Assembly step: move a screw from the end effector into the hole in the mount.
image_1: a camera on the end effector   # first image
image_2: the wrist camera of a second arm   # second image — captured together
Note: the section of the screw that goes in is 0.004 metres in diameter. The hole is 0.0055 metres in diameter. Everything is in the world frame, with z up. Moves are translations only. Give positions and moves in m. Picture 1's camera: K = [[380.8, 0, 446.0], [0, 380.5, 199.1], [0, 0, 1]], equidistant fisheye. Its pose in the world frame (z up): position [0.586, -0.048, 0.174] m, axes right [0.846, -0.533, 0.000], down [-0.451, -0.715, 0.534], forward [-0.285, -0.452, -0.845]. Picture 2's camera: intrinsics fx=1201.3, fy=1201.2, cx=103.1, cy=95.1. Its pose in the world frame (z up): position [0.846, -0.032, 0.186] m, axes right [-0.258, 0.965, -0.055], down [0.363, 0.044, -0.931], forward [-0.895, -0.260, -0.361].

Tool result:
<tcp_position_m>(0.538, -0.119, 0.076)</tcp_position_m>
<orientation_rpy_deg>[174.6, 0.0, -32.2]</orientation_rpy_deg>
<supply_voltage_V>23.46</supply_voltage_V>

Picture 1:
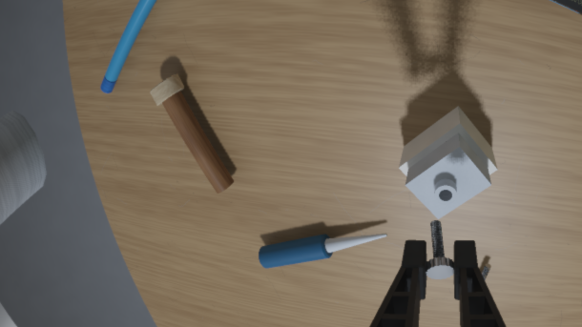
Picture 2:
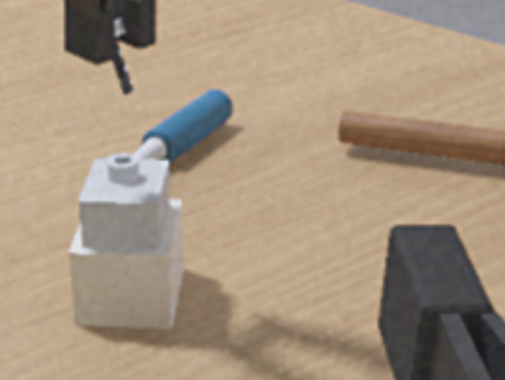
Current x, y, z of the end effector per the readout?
(0.538, -0.119, 0.076)

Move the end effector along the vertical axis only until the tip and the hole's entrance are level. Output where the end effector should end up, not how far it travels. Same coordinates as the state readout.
(0.538, -0.119, 0.056)

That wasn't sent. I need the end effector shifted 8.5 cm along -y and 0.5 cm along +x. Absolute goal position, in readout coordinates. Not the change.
(0.543, -0.204, 0.076)
